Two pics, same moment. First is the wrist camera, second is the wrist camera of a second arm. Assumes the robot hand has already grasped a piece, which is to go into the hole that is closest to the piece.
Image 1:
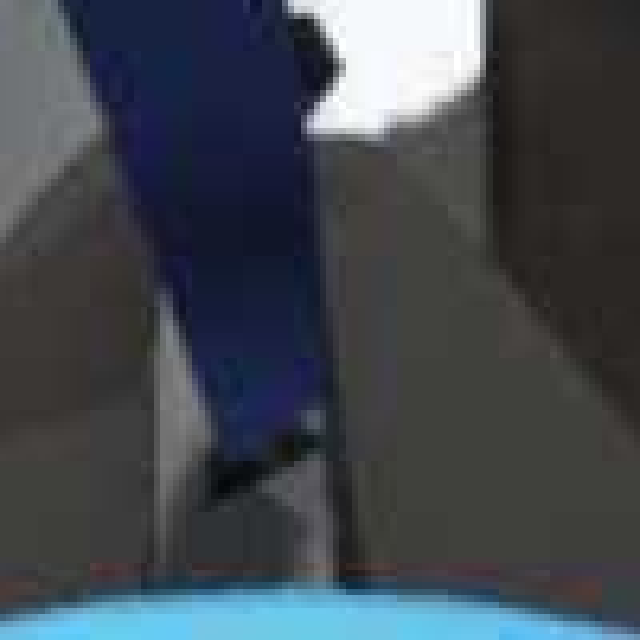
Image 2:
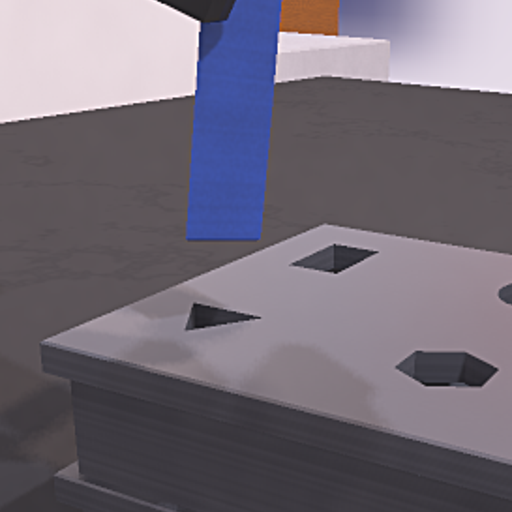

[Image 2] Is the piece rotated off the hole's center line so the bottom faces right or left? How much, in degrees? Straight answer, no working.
Left, 5°
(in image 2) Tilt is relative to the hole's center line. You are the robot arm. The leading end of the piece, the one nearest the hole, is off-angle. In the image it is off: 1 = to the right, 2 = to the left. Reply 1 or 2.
2
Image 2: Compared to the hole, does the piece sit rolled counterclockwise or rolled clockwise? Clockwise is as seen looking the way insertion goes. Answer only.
Counterclockwise
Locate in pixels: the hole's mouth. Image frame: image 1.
[252, 438]
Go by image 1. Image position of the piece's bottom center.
[266, 392]
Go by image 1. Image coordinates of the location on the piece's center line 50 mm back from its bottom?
[200, 145]
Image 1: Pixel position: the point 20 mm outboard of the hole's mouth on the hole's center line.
[259, 373]
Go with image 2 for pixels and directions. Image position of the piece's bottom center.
[211, 236]
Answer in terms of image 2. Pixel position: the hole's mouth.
[214, 316]
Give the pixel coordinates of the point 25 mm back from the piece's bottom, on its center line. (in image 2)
[223, 67]
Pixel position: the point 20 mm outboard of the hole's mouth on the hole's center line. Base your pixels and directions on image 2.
[211, 193]
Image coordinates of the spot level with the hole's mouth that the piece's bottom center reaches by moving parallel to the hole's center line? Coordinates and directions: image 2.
[213, 318]
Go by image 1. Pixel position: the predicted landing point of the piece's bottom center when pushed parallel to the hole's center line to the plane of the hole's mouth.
[261, 434]
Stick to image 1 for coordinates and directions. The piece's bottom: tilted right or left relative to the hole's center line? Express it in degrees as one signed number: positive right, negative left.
8
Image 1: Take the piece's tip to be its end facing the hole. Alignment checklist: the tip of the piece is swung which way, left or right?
right
